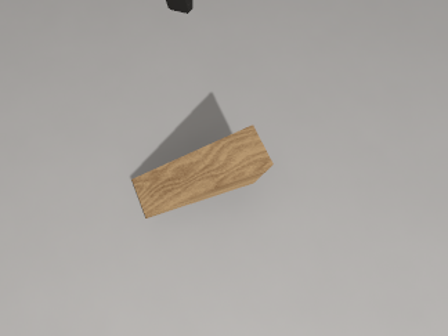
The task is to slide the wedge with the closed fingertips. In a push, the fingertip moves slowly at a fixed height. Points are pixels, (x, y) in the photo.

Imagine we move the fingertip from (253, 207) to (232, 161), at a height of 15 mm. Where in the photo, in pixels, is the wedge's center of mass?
(212, 170)

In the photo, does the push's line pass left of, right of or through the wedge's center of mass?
Right of it

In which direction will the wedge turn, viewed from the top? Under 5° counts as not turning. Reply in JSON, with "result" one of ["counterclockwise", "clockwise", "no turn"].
{"result": "counterclockwise"}
